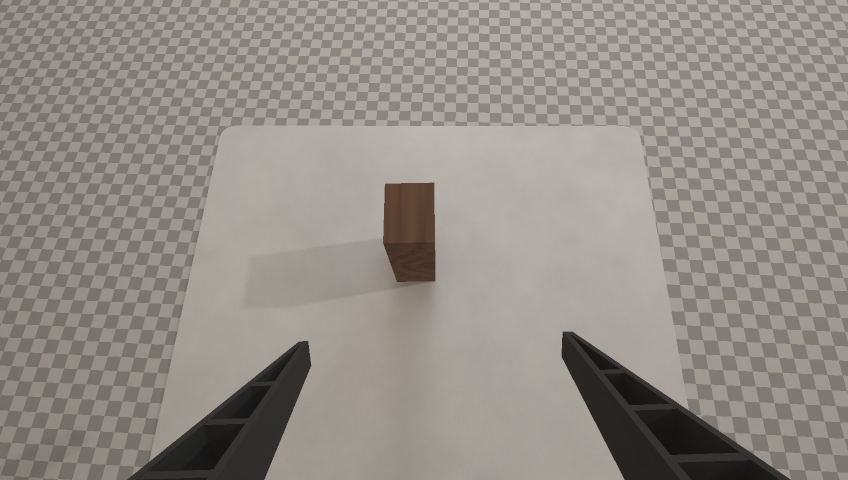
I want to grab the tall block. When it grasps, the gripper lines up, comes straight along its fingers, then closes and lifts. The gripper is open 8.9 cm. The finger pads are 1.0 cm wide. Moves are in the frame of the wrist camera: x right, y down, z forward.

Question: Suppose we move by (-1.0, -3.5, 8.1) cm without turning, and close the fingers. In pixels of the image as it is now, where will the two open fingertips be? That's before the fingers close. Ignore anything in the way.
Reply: (331, 249) and (494, 243)

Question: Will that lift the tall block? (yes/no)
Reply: yes

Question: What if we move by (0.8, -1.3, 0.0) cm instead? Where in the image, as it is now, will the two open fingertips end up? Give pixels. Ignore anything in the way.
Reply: (331, 316) and (583, 307)

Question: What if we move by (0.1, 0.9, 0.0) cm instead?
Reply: (311, 379) and (563, 370)
